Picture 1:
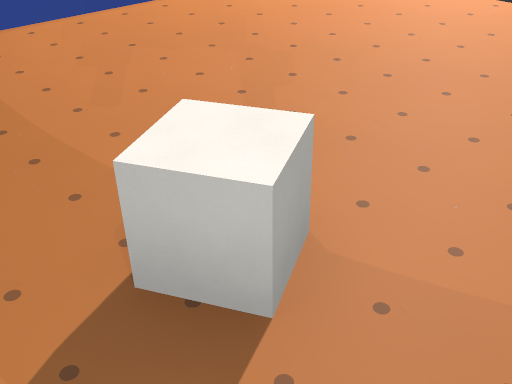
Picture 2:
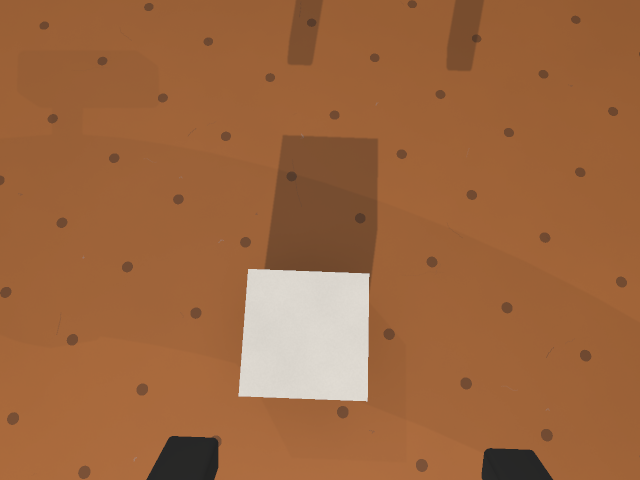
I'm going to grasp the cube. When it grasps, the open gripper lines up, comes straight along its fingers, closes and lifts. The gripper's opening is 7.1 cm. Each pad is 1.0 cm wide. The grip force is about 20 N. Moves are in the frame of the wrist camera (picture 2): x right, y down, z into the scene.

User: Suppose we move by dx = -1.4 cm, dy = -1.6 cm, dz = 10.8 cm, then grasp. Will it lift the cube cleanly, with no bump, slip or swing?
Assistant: Yes

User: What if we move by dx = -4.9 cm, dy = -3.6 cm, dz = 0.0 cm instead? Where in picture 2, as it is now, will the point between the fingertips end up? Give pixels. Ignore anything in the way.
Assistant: (169, 323)

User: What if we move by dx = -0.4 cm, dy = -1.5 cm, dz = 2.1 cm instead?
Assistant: (333, 379)

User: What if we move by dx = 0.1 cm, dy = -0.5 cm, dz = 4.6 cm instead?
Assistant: (344, 383)

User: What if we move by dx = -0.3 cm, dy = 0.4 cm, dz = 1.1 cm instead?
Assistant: (336, 450)

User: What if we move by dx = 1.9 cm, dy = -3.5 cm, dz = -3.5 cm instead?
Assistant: (459, 362)

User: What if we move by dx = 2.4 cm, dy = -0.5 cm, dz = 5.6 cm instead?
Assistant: (401, 376)

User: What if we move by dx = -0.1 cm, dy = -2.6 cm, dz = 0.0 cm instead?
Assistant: (346, 360)
